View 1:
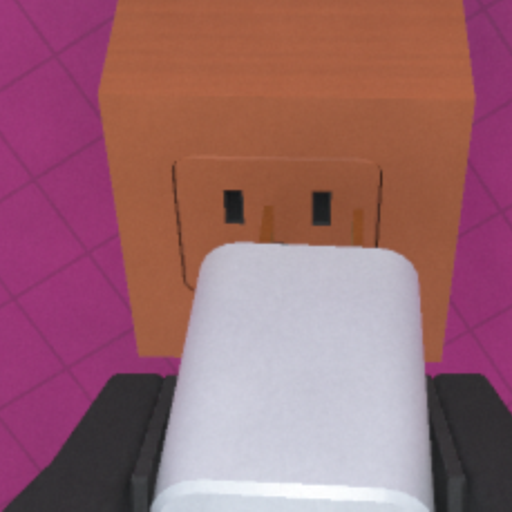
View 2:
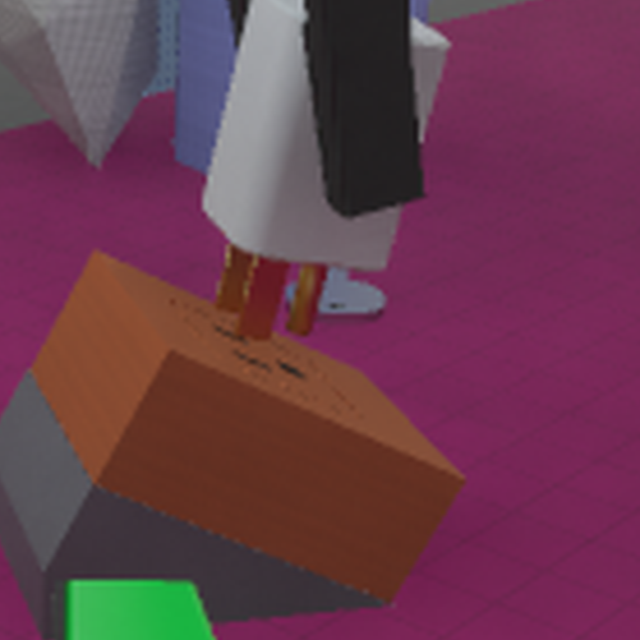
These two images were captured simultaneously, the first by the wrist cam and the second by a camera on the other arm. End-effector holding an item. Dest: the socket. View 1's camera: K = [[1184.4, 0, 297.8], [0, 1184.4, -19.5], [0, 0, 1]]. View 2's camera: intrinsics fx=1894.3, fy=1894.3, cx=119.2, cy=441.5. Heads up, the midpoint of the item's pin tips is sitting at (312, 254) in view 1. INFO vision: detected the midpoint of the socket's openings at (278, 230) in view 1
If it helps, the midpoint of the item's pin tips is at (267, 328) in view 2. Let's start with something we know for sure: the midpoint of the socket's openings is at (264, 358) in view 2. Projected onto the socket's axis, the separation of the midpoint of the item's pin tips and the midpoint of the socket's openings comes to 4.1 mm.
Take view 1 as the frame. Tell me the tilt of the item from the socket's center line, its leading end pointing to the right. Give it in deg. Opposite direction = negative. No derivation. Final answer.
2
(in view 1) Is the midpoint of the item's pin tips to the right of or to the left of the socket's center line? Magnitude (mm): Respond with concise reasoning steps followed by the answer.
Leading end at (312, 254), socket at (278, 230)
Gap along the axis ≈ 4.1 mm
Pushed straight in, it lands at (313, 231)
Its miss has a component of 35.1 px to the right
Scale that way ≈ 6.77 px/mm
Offset = 35.1 / 6.77 = 5.2 mm
Answer: 5.2 mm right
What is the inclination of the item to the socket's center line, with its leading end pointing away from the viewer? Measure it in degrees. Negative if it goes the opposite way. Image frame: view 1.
17
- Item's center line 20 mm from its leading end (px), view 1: (306, 347)
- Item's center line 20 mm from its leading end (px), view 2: (295, 222)
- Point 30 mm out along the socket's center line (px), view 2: (349, 209)
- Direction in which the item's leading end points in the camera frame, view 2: [-0.22, 0.90, 0.38]
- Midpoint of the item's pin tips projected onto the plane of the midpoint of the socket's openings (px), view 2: (256, 348)
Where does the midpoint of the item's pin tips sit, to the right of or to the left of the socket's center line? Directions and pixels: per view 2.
Left
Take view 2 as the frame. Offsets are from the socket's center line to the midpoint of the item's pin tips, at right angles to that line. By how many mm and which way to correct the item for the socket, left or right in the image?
2.3 mm right
